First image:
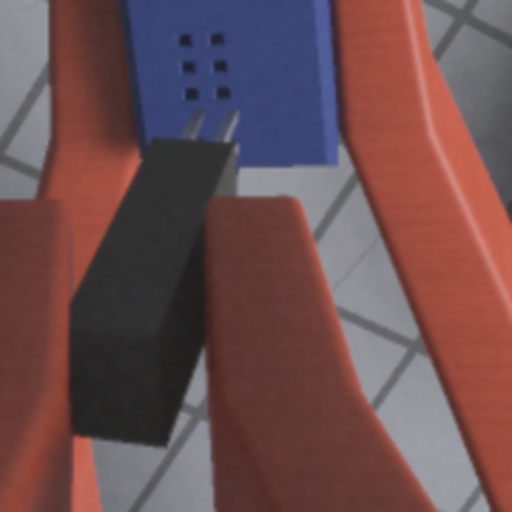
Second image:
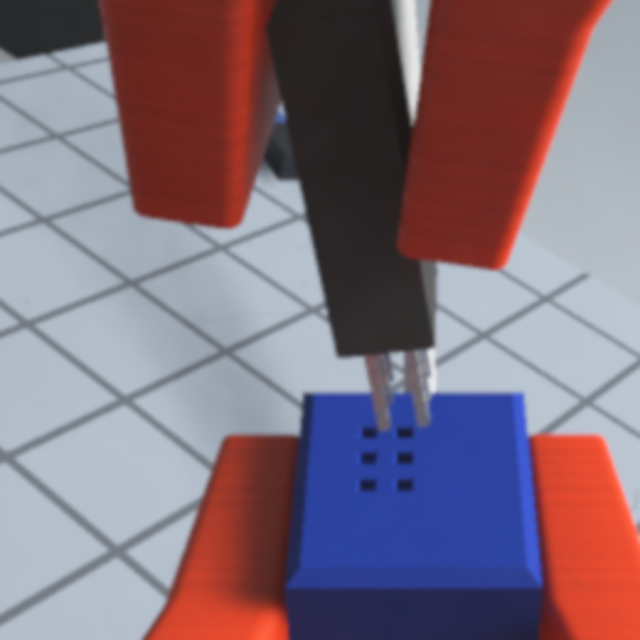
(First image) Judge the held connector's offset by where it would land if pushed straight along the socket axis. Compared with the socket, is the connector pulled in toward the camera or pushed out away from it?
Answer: Pushed out
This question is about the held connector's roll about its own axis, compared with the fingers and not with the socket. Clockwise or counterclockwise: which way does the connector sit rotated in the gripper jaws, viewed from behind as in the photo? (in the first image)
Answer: Counterclockwise
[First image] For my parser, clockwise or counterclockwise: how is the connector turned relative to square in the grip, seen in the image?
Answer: counterclockwise
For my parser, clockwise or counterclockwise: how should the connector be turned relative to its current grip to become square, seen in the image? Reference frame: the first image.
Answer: clockwise
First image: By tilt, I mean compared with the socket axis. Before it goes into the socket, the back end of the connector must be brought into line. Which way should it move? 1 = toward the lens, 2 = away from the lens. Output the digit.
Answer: 2
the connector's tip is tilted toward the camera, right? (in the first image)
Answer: no
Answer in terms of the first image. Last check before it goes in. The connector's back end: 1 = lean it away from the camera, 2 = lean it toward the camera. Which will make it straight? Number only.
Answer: 1
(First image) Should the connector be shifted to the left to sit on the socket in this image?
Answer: Yes
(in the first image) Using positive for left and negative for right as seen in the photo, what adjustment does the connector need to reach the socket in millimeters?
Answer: +1.8 mm
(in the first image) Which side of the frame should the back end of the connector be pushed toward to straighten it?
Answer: Right
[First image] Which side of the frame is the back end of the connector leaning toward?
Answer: Left
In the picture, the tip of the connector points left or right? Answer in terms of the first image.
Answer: right
